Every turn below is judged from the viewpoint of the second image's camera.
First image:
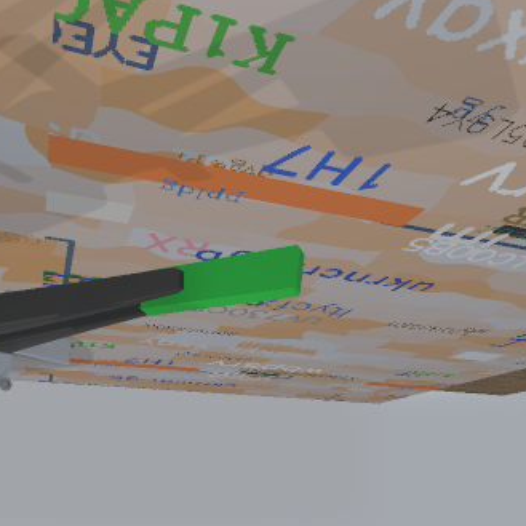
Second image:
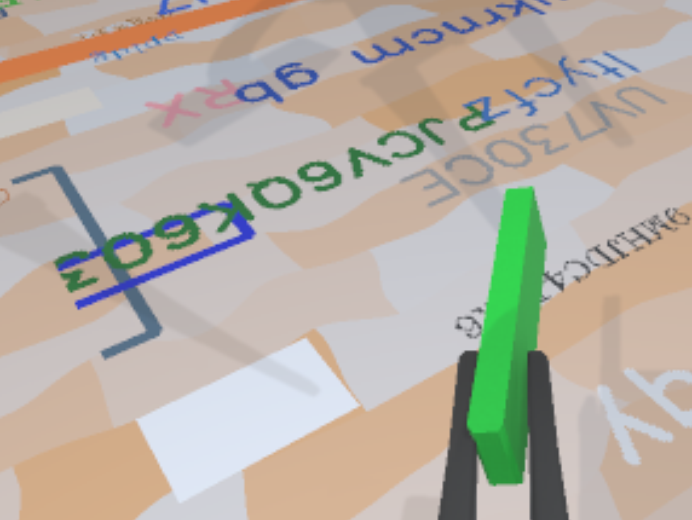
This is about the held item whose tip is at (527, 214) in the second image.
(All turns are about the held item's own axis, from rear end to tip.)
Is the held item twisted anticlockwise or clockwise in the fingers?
Anticlockwise

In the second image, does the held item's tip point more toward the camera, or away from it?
Away
